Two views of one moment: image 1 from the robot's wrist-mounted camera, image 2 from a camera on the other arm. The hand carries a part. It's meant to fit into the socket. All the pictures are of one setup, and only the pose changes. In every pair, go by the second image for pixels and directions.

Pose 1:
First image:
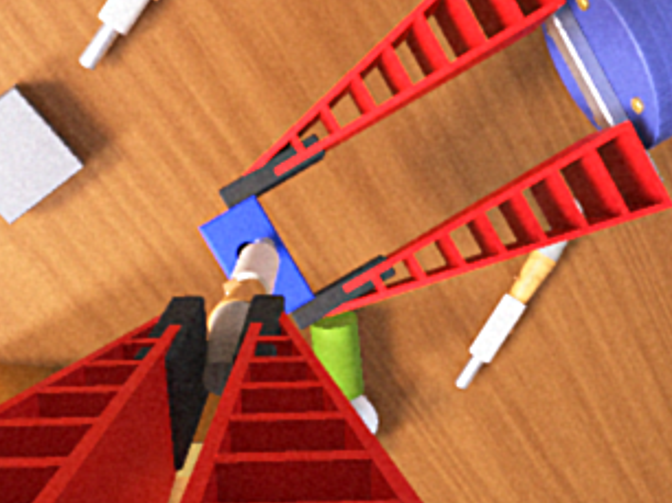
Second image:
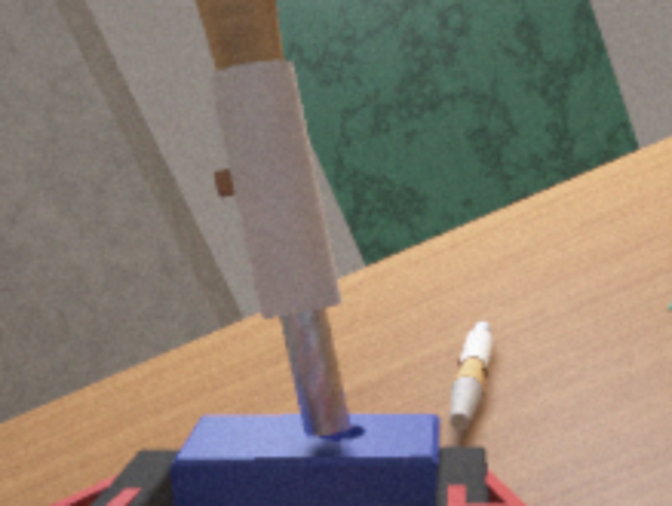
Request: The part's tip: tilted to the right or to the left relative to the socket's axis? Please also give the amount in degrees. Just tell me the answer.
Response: Right, 8.8°
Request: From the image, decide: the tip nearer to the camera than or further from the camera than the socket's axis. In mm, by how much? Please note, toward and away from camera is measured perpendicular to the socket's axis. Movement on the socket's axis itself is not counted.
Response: Nearer, 4.9 mm
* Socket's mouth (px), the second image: (340, 432)
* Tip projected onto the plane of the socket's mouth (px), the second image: (329, 444)

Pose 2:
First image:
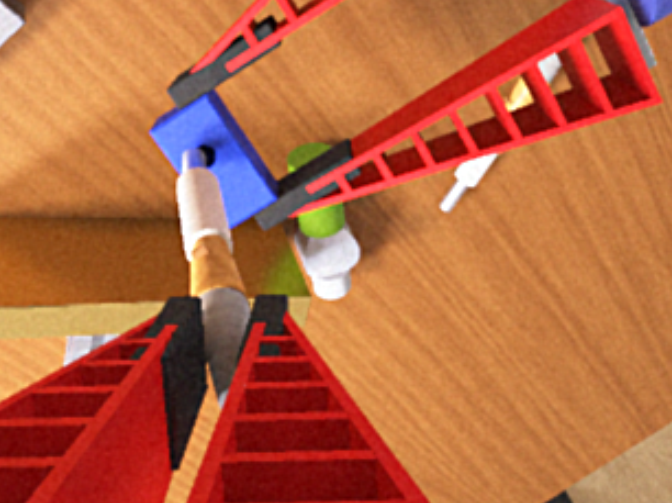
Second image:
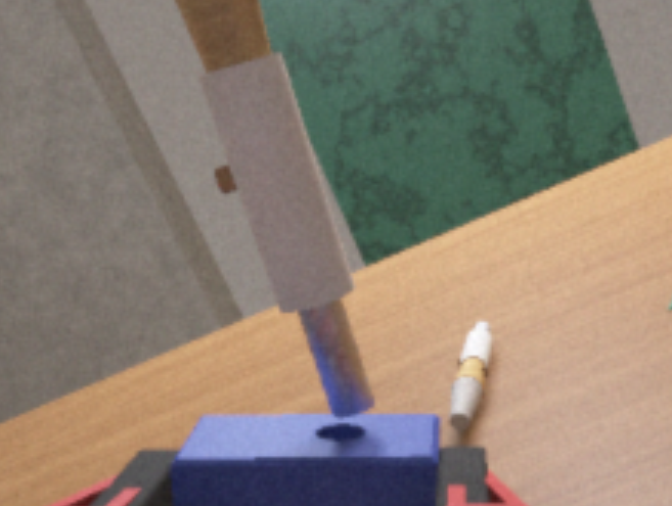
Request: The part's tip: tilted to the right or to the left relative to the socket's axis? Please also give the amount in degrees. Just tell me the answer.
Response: Right, 14.9°
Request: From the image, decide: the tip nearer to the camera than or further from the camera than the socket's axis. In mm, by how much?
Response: Further, 1.9 mm
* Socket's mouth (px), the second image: (340, 432)
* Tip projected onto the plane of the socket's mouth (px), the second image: (354, 426)

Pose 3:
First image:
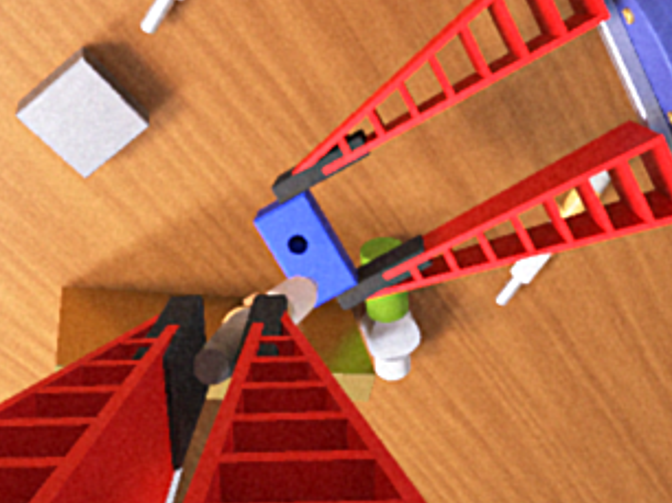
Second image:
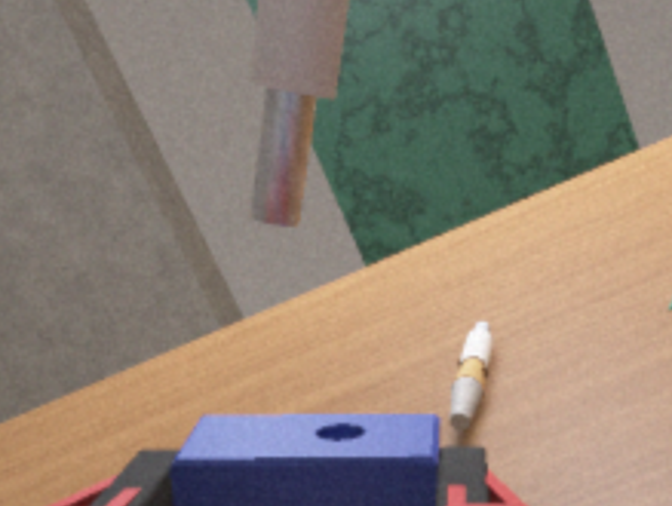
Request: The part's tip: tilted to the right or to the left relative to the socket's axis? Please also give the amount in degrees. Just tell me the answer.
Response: Left, 11.4°
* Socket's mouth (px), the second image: (340, 432)
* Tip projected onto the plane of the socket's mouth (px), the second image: (289, 434)

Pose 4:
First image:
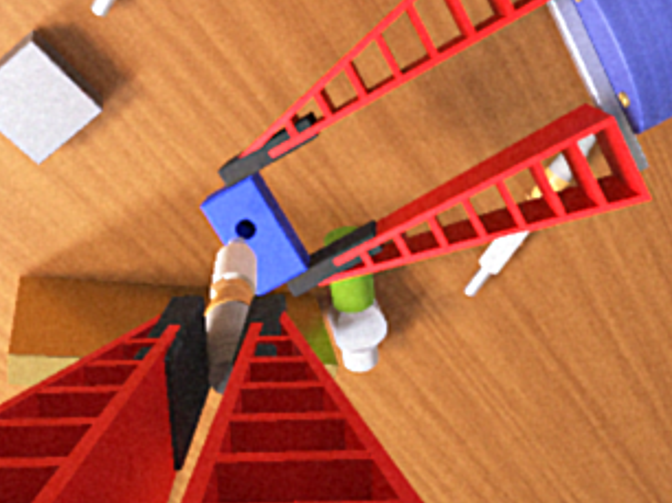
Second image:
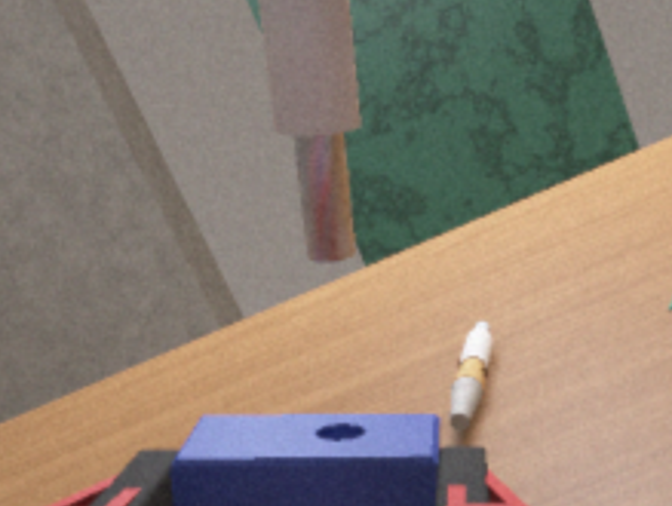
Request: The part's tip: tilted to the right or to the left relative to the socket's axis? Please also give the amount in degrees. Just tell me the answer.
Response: Right, 3.1°
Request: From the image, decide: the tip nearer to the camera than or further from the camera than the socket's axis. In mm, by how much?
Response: Nearer, 0.2 mm
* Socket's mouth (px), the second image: (340, 432)
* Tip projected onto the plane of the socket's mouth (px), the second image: (341, 432)

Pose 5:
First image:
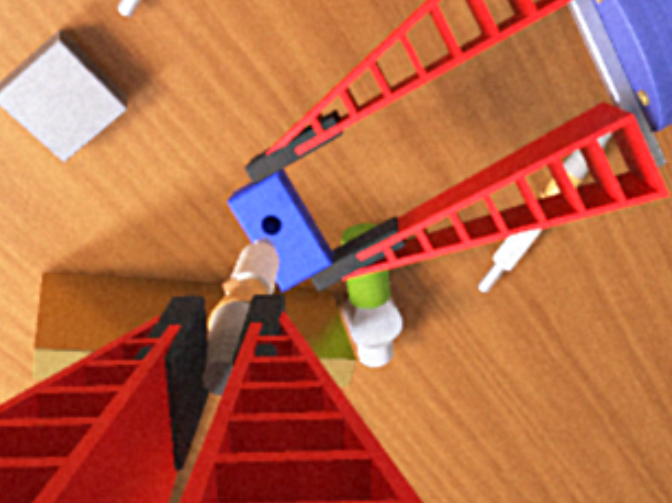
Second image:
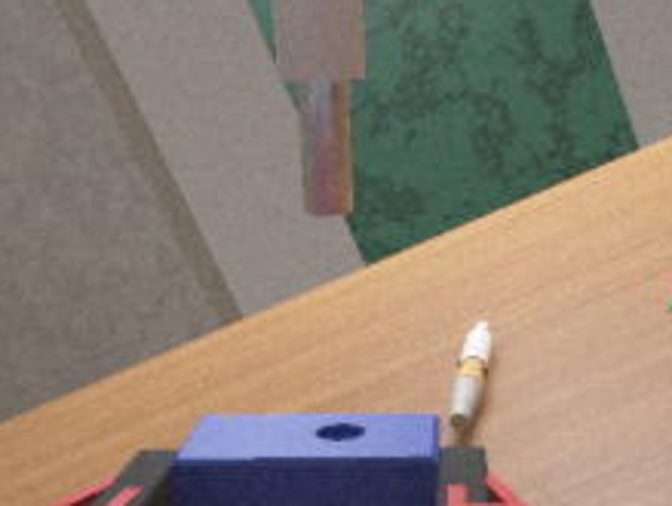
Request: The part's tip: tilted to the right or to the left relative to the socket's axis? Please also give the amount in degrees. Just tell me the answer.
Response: 0.0°
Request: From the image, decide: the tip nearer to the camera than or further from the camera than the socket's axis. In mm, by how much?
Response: 0.0 mm
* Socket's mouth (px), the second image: (340, 432)
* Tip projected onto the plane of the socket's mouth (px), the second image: (340, 432)
